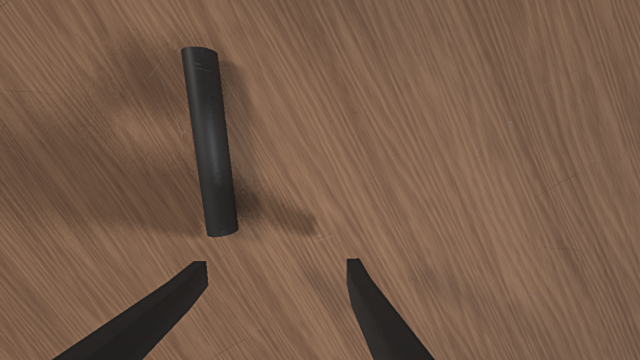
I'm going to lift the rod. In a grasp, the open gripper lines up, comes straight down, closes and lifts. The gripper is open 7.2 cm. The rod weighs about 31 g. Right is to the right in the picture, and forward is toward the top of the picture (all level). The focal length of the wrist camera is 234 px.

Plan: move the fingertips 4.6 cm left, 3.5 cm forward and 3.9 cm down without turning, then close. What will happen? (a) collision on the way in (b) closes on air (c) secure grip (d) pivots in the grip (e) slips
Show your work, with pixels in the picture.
Open fingertips: [160, 192] and [270, 190]
Their height above the table: 0.9 cm
Way in: clear.
The fingers overlap it by 1.1 cm from their tips.
Width at the pads: 1.9 cm
Once gripped, the pads press on it head-on.
Weight: about 31 g
Center of mass: [212, 147], 2.9 cm horizontally from the middle of where it's gripped
The pads can hold that.
Answer: c
